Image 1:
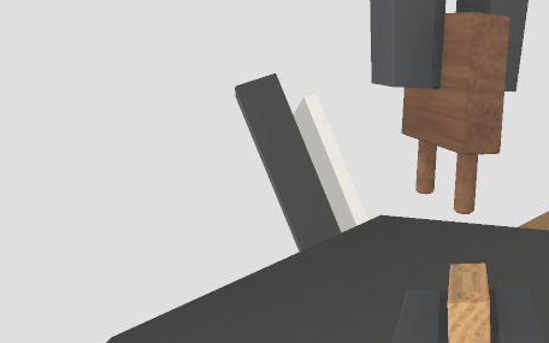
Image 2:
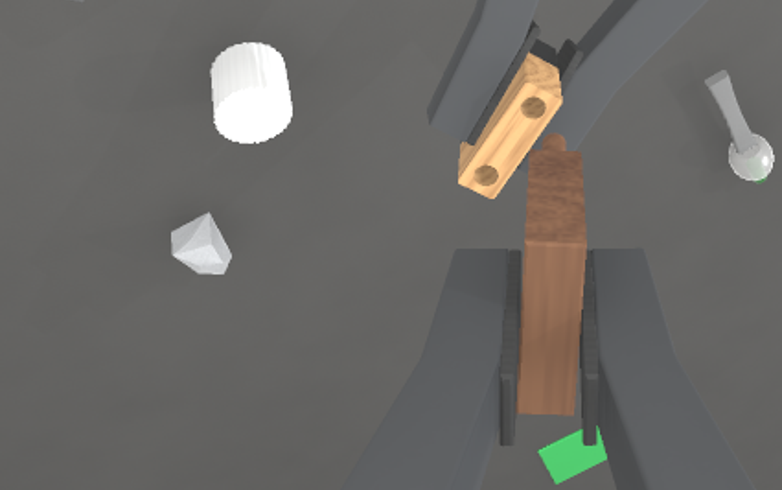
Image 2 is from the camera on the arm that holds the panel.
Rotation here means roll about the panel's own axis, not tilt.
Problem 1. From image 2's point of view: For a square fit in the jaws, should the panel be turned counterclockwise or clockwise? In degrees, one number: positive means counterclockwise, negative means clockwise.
3
